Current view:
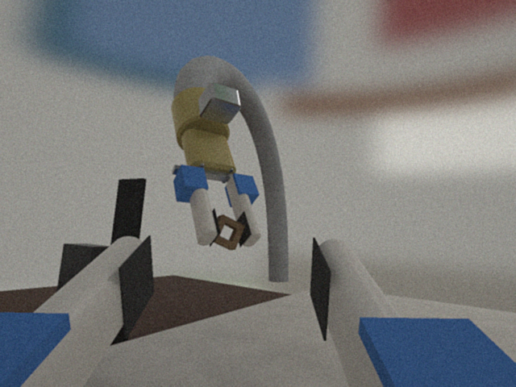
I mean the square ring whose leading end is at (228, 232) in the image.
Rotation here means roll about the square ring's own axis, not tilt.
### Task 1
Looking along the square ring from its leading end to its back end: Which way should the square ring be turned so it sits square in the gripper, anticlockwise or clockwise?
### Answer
Anticlockwise
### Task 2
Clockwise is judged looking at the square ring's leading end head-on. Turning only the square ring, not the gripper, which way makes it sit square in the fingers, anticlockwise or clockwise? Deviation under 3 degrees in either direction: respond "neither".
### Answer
Anticlockwise
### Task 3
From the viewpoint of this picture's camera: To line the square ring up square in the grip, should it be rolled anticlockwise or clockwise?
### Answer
Anticlockwise
